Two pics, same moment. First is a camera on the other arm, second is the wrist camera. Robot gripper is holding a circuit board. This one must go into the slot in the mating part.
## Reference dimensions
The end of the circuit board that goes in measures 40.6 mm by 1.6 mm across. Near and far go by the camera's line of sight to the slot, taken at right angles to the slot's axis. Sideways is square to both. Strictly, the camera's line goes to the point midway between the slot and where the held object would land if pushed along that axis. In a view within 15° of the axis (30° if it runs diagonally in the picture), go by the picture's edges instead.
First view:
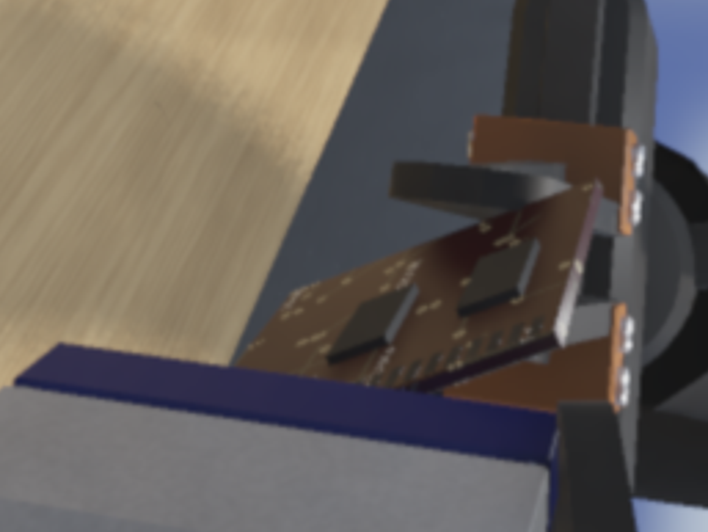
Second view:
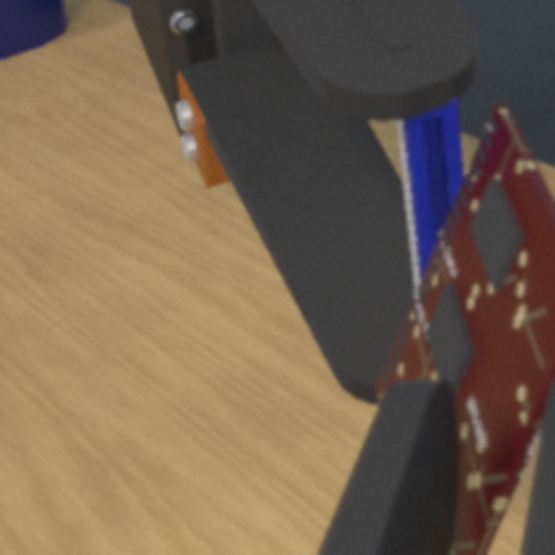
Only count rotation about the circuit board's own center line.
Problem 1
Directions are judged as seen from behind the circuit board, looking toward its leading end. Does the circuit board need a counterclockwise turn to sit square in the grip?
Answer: Yes
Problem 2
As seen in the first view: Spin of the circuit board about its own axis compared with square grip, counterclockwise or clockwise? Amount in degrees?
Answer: Counterclockwise, 27°
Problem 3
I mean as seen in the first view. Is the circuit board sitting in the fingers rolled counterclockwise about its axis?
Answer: Yes
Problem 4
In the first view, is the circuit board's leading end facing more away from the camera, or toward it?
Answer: Toward
